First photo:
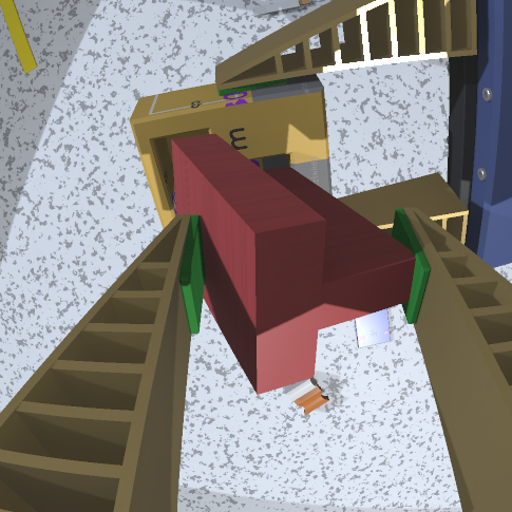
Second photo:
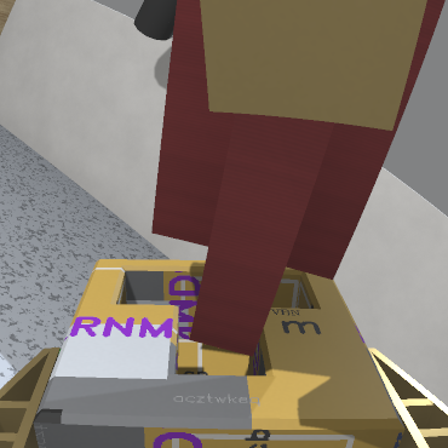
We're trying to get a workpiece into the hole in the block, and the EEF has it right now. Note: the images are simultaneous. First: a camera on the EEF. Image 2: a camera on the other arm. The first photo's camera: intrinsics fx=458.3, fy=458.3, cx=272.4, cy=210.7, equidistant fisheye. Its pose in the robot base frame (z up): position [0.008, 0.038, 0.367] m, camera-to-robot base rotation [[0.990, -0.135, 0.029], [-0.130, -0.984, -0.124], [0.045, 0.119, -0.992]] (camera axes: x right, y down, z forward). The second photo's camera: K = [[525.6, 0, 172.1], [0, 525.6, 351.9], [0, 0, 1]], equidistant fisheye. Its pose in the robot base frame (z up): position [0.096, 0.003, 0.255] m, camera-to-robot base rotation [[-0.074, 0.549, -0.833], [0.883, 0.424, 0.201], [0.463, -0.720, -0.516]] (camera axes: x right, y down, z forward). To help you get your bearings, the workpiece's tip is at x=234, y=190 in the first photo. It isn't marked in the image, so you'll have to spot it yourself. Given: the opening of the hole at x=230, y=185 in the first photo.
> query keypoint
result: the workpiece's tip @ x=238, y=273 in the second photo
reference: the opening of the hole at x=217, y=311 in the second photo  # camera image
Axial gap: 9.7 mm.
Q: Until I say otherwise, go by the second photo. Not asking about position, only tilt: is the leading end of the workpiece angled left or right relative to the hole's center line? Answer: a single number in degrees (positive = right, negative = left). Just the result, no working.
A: -8

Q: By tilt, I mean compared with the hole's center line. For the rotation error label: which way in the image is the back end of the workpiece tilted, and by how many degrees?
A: Right, 8°

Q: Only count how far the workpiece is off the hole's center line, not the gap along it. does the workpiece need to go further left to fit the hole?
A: yes

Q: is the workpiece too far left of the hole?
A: no

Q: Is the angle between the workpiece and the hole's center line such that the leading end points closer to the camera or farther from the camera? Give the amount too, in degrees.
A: farther, 19°

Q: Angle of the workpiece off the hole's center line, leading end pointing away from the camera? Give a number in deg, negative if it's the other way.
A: 19

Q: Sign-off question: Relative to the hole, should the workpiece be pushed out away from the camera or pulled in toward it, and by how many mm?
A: Out away from the camera, 1.6 mm

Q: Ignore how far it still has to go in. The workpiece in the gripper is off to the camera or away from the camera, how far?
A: To the camera, 1.6 mm.

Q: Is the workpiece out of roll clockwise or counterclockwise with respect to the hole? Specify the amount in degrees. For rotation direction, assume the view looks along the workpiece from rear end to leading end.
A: clockwise, 11°
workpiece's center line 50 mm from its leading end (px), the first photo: x=307, y=263
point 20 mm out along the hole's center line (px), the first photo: x=231, y=219
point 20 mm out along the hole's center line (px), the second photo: x=221, y=220
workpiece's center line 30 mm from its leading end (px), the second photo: x=273, y=144
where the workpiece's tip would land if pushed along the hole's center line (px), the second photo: x=235, y=316
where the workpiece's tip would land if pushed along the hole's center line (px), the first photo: x=233, y=175

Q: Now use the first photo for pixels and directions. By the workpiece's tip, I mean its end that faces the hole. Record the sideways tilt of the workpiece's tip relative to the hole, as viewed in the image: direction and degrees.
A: Left, 18°

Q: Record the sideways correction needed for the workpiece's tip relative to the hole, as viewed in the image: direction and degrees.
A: Right, 18°
